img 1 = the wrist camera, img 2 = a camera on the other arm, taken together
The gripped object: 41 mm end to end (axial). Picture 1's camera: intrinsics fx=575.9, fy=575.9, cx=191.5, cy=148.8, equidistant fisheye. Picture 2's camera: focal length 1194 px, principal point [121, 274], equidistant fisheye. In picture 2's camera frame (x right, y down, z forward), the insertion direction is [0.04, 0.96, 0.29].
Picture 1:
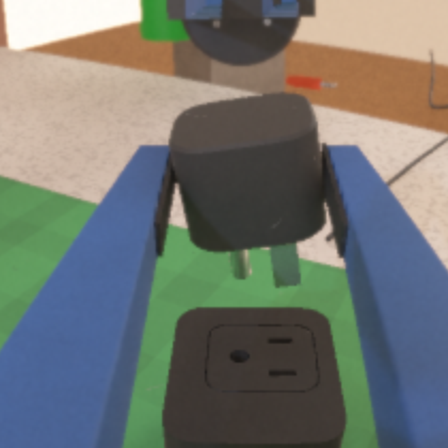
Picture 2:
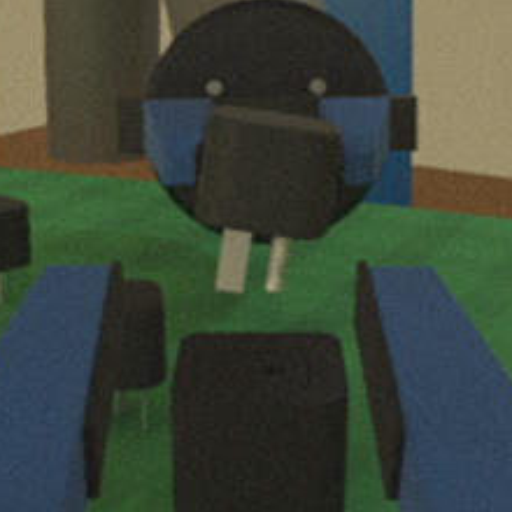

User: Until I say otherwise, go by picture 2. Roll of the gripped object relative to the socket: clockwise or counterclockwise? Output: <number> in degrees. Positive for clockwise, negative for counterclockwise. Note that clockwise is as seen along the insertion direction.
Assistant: 0
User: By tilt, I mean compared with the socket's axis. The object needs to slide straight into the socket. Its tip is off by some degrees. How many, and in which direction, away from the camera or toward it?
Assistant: 2 degrees, toward the camera.
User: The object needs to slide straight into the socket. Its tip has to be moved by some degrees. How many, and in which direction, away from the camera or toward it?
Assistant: 2 degrees, away from the camera.
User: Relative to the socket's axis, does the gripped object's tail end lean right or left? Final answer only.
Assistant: Right
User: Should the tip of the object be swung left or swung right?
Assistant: It should be swung right.
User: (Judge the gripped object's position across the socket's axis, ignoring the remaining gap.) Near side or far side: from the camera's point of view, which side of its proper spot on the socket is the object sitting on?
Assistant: Near side
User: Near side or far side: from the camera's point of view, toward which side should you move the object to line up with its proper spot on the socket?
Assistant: Far side
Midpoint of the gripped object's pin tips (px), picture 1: [265, 272]
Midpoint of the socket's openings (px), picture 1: [261, 356]
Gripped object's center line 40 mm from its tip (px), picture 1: [242, 122]
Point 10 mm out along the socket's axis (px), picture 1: [263, 327]
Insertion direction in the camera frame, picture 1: [0.03, 0.92, 0.38]
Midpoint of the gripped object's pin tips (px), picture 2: [250, 287]
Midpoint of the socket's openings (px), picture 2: [251, 370]
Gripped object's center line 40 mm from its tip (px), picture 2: [275, 123]
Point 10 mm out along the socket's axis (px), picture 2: [251, 333]
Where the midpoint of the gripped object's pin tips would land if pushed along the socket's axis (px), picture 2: [250, 378]
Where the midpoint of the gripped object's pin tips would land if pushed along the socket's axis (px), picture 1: [262, 342]
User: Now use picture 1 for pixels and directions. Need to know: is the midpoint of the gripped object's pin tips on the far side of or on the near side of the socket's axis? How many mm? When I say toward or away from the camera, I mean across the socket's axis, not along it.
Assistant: Far side, 5 mm
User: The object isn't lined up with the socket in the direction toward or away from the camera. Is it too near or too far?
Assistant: Too far
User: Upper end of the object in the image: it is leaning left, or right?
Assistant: left
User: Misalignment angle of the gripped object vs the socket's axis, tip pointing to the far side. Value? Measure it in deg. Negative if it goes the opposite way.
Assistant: 3
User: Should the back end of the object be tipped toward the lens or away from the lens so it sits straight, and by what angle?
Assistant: Away from the lens, 3°
